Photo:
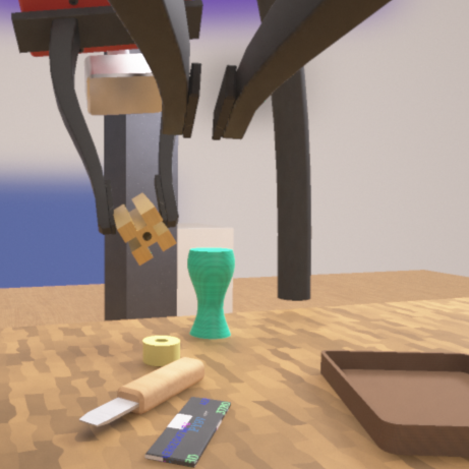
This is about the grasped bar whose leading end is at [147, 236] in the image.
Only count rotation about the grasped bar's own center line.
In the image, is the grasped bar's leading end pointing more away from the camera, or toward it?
Toward
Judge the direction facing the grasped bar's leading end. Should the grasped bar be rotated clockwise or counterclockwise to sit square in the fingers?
Clockwise
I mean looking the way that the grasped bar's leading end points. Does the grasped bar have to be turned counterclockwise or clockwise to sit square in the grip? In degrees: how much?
Counterclockwise, 25°
